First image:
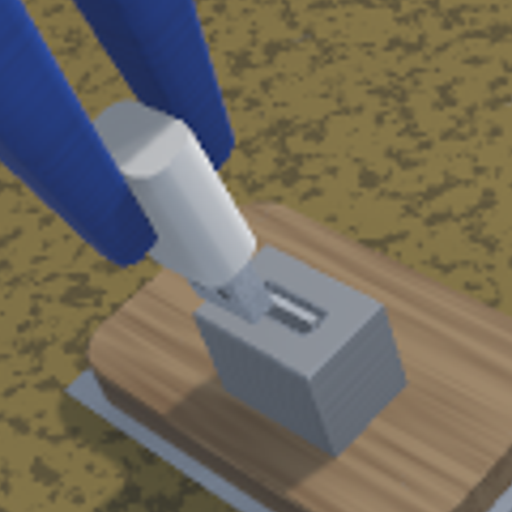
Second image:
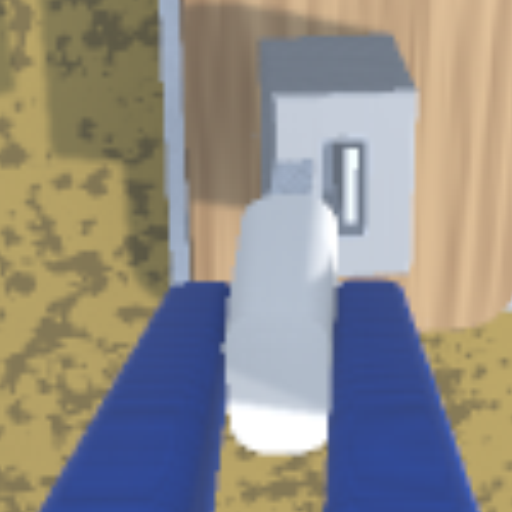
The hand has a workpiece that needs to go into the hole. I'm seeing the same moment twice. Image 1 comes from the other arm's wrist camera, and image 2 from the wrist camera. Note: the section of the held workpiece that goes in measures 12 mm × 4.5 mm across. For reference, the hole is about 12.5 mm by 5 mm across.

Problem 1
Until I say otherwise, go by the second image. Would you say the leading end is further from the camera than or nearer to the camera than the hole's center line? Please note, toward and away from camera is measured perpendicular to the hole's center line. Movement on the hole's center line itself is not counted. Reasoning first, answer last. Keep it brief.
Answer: The second image: leading end at [296, 207], hole at [344, 189]
The first image: leading end at [235, 299], hole at [285, 307]
Let g be the gap along the axis, d the offset away from the second image's camera, and s the offset to the right in the second image
s ≈ -5.8 mm
In the second image it looks 0.5 mm out along the axis: 0.46 g + 0.89 d + 0.03 s = 0.5
In the first image it looks 3.5 mm out along the axis: 0.71 g - 0.5 d + 0.5 s = 3.5
Solving: g = 7.0 mm, d = -2.9 mm
=> Nearer

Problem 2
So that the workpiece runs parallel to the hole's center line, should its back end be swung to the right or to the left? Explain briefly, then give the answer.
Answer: Leading end at [296, 207]
30 mm back along its center line: [282, 353]
If it were straight, that would be at [329, 351]
The difference has a component of 46.0 px to the left
At about 10.55 px/mm, that's 46.0 / 10.55 = 4.4 mm
Its back end leans asin(4.4 / 30) = 8° that way, so its leading end points to the right
=> Right

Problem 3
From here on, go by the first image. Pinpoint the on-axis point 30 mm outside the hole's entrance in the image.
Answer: [230, 156]

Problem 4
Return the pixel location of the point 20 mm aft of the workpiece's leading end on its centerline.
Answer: [180, 213]

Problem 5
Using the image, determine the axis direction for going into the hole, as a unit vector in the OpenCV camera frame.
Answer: [0.20, 0.74, 0.64]

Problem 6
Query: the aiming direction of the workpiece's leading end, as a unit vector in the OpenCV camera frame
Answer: [0.29, 0.65, 0.70]

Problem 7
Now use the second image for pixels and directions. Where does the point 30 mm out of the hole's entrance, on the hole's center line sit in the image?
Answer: [384, 323]

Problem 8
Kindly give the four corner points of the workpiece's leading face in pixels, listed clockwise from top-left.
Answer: [273, 159], [314, 158], [318, 254], [278, 254]

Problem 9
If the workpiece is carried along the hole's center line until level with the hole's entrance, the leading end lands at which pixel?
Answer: [290, 180]

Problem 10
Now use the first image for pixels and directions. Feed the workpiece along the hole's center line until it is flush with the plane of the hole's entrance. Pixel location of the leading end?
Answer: [248, 331]

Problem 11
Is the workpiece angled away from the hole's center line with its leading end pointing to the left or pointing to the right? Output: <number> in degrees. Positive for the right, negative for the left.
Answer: +7

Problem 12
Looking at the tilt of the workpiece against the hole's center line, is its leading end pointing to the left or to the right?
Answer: Right
